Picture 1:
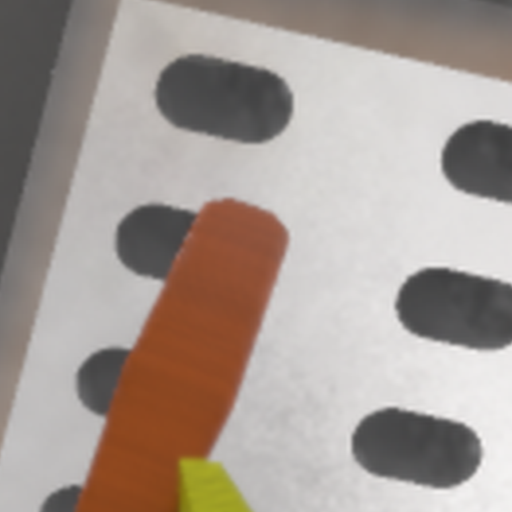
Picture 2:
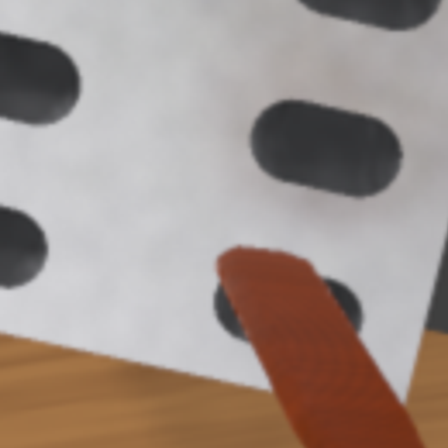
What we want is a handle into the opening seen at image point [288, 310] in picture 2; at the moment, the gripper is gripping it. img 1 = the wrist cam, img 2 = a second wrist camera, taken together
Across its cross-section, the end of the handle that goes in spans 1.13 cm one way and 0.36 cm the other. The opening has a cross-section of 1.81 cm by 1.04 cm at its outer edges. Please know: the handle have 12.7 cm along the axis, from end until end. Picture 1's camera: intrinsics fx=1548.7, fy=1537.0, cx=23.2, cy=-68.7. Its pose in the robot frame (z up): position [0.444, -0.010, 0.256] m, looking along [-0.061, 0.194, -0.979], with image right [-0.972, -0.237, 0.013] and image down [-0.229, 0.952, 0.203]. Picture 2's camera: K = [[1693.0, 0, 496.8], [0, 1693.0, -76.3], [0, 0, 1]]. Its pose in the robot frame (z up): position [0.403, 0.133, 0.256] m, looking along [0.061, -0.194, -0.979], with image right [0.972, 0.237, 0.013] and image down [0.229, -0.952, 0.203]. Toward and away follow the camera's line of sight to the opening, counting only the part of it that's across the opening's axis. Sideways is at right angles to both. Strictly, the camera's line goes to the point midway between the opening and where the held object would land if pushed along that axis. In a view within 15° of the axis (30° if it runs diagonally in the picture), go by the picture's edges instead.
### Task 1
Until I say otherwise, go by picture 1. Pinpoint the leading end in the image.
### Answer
(249, 212)
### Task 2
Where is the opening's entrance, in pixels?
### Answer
(224, 99)
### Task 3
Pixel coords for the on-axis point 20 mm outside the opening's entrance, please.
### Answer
(248, 152)
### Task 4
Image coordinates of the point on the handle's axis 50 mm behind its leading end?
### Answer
(162, 424)
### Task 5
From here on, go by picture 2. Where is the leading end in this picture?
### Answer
(258, 256)
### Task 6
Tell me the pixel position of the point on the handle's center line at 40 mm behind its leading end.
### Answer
(342, 406)
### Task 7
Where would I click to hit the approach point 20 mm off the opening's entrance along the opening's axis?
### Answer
(268, 389)
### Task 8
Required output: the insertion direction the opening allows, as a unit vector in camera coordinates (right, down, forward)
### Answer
[-0.01, -0.20, 0.98]
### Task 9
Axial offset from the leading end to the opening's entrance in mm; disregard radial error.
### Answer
10.5 mm
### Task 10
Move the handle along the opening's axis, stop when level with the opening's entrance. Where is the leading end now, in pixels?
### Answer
(269, 222)
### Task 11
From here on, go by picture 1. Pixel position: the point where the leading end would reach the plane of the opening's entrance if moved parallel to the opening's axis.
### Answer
(237, 181)
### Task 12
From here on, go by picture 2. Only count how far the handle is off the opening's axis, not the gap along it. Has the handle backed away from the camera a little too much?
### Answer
No
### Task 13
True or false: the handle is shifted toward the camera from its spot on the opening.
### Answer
True
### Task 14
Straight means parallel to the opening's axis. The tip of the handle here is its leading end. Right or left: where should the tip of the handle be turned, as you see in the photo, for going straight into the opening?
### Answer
right
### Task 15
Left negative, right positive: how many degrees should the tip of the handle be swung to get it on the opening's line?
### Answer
17°
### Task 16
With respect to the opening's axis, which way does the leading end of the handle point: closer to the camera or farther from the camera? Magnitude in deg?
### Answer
Farther, 7°
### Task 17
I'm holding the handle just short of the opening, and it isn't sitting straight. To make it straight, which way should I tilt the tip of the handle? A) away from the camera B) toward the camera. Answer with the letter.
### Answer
B
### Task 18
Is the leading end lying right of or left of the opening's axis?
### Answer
Left
